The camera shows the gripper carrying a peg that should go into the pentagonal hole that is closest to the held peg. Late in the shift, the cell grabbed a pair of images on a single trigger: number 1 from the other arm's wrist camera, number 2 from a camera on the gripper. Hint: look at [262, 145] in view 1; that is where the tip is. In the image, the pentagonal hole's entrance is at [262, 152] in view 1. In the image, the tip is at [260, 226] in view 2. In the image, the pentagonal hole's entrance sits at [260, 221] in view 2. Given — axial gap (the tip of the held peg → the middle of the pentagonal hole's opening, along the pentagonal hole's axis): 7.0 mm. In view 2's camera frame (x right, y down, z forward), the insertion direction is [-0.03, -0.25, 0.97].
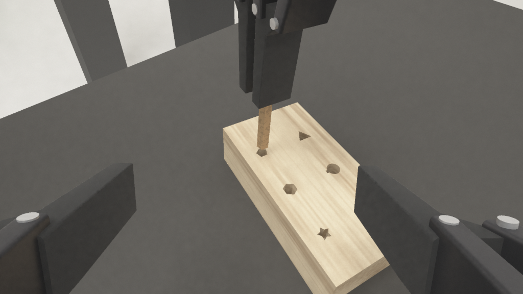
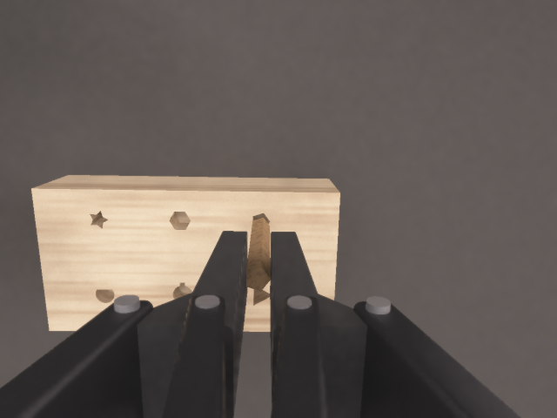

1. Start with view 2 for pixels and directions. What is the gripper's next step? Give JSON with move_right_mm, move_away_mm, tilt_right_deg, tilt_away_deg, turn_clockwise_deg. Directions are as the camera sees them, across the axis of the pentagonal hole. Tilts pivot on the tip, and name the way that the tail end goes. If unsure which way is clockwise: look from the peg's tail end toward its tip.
{"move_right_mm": 0.0, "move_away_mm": 0.0, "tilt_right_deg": 0, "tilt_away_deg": 0, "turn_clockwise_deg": 0}
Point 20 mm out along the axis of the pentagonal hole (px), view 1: [263, 132]
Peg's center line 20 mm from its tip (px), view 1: [264, 124]
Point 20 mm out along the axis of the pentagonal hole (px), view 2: [259, 235]
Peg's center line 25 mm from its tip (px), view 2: [259, 245]
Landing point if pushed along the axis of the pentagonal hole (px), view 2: [260, 221]
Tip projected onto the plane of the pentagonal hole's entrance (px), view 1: [262, 152]
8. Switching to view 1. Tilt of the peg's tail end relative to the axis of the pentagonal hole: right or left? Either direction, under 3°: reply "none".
none
